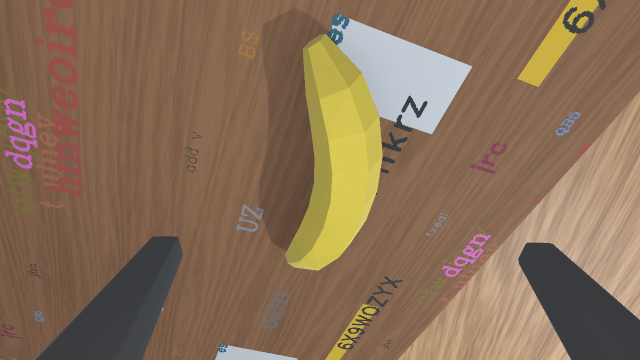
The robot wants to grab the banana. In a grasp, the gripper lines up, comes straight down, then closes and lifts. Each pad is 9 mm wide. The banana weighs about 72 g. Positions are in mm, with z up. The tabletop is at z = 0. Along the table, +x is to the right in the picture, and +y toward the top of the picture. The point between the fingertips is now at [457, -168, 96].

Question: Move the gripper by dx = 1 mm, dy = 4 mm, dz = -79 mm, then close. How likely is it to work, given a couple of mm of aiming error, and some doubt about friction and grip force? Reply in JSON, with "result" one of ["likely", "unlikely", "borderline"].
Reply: {"result": "borderline"}

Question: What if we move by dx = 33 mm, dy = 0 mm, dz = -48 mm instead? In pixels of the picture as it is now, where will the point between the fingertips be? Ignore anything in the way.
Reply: [430, 155]

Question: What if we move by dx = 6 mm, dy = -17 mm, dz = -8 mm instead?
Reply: [367, 269]
